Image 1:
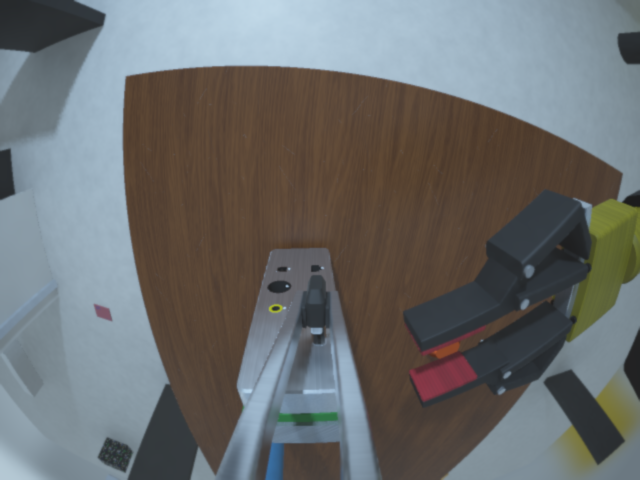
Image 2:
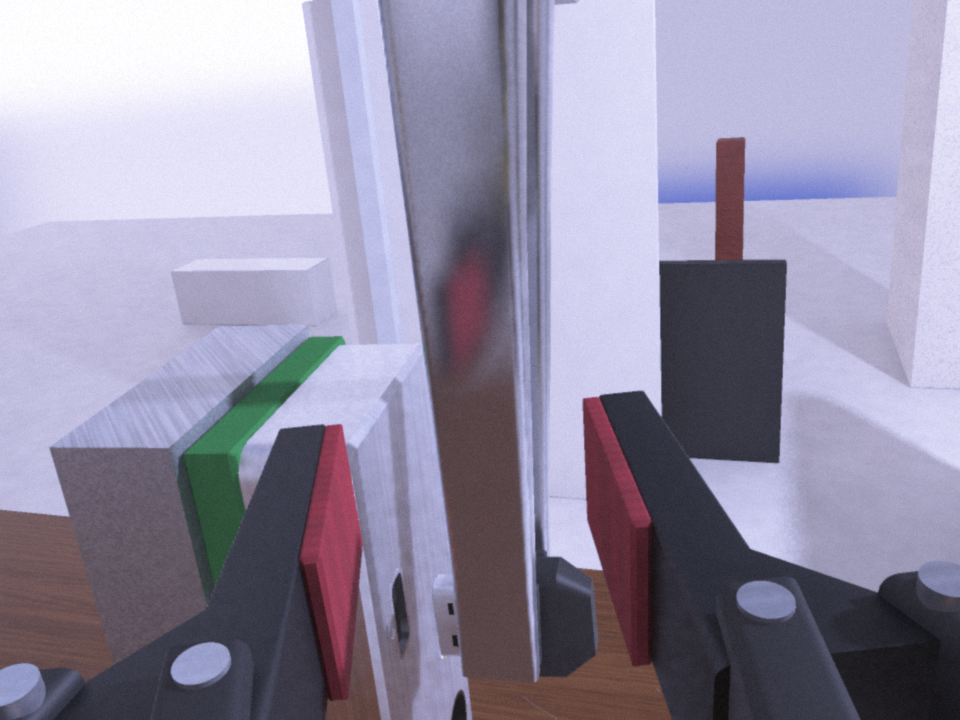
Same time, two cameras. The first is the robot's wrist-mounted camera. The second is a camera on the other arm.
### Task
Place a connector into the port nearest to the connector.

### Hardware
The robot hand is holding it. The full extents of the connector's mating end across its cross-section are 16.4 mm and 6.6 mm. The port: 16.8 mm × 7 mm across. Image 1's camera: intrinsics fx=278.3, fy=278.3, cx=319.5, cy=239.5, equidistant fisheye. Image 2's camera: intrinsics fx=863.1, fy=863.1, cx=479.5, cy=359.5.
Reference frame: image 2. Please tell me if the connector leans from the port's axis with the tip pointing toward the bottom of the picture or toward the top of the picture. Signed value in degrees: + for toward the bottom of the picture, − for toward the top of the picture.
2
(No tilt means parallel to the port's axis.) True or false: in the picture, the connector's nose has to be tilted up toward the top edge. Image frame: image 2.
True
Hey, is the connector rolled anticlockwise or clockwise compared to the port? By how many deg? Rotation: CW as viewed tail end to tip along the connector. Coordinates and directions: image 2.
clockwise, 5°
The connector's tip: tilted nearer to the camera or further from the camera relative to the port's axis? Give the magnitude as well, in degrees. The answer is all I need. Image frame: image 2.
further, 1°
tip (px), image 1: (317, 324)
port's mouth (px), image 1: (319, 335)
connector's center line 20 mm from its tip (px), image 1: (316, 298)
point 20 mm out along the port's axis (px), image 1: (318, 309)
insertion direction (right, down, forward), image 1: [0.01, 0.92, 0.38]
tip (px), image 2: (439, 615)
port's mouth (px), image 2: (400, 613)
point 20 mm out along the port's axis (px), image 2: (497, 617)
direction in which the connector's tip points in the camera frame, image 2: [-0.97, 0.05, 0.22]
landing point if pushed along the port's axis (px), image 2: (402, 613)
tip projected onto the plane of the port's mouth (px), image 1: (317, 334)
